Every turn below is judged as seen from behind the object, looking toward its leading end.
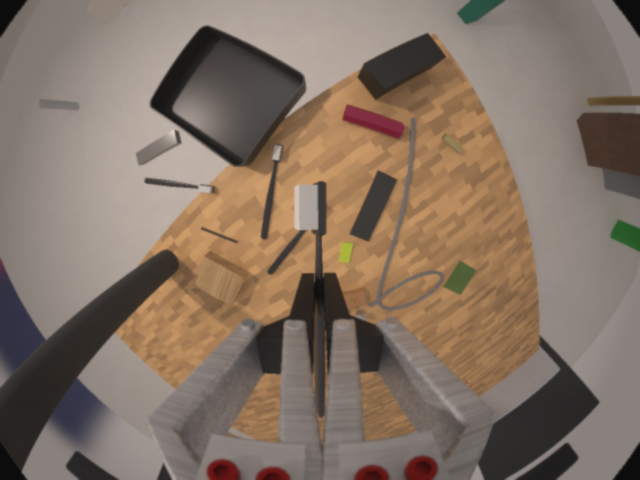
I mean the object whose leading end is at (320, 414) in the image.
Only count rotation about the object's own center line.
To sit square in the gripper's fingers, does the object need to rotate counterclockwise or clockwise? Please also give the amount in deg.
19 degrees clockwise
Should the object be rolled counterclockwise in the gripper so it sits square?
No
